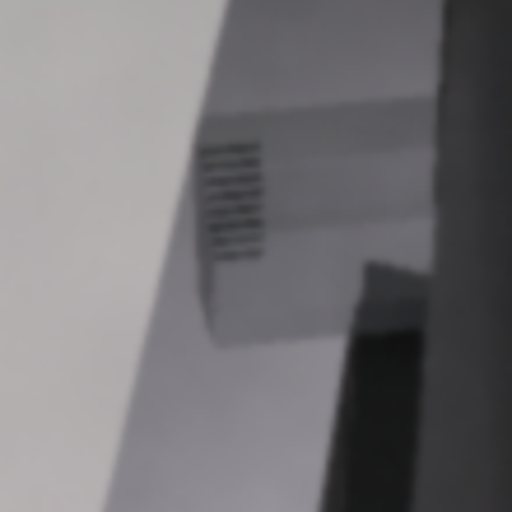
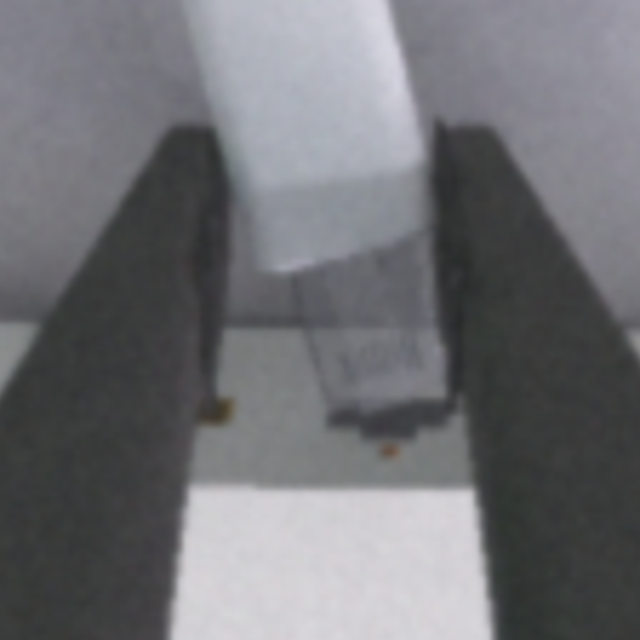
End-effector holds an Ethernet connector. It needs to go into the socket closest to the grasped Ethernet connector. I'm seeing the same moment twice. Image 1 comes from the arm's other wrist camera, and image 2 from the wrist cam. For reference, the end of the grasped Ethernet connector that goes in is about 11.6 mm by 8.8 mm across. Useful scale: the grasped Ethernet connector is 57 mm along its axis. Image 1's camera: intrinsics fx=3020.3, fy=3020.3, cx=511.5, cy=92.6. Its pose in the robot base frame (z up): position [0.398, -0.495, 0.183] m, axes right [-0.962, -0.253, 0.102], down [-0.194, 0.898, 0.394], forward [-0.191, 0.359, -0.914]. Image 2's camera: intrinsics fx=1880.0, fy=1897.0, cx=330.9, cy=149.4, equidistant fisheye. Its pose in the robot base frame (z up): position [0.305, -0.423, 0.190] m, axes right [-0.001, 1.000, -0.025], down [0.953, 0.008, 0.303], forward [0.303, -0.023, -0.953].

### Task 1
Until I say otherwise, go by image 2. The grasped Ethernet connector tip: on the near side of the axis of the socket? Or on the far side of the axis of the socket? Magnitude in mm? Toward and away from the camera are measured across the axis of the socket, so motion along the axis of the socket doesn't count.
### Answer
Near side, 1.5 mm

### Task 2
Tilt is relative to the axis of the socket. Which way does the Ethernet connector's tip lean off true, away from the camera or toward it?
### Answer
Toward

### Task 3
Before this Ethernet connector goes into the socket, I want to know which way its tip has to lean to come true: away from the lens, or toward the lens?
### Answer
Away from the lens

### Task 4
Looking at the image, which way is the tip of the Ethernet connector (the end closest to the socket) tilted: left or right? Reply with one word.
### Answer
right

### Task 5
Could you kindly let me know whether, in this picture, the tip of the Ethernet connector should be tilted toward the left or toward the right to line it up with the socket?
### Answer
The tip should be tilted toward the left.

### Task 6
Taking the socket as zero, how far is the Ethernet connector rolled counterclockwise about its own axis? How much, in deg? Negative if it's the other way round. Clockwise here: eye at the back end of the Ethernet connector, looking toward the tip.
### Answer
1

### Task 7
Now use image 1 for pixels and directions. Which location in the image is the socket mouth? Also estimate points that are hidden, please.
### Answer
(145, 215)

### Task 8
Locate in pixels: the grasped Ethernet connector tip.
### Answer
(201, 233)

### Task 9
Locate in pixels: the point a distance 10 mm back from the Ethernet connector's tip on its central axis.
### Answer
(373, 216)

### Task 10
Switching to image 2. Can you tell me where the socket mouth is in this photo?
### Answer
(389, 414)

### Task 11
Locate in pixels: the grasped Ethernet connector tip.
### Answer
(386, 390)

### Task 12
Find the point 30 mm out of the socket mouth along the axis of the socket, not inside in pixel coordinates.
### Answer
(393, 114)

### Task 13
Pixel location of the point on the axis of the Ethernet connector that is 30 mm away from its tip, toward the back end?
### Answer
(308, 86)

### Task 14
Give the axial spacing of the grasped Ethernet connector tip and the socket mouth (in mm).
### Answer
3.2 mm

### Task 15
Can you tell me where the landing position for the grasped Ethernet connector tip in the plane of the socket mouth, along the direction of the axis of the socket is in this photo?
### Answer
(386, 420)

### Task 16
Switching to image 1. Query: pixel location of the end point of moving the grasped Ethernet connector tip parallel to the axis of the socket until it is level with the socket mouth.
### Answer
(146, 222)
